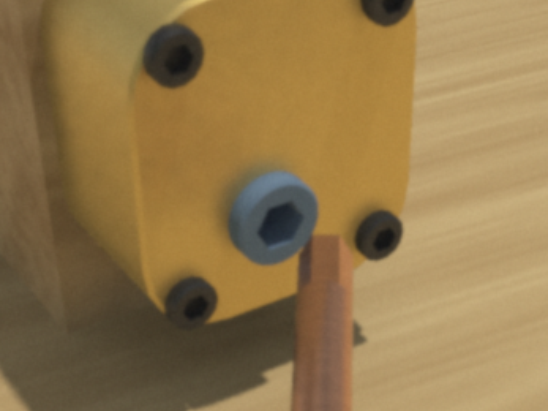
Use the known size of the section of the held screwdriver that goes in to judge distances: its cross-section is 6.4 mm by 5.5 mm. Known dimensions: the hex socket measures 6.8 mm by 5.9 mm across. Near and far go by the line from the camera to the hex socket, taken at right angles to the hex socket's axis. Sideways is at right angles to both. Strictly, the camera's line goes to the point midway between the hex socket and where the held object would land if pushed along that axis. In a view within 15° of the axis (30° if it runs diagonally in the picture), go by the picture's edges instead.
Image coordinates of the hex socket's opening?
[280, 225]
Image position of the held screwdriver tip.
[325, 252]
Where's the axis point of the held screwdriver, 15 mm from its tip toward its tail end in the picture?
[323, 330]
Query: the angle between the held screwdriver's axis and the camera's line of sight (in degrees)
35
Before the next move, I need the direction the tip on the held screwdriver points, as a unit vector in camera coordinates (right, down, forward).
[0.03, -0.69, 0.73]
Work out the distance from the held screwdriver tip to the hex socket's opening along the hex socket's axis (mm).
9.0
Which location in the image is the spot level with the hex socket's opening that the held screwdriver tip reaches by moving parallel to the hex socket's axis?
[285, 218]
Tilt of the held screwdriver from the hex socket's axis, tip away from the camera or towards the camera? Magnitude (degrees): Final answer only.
22° away
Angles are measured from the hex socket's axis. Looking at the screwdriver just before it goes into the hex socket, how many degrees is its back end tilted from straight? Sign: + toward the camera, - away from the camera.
+22°
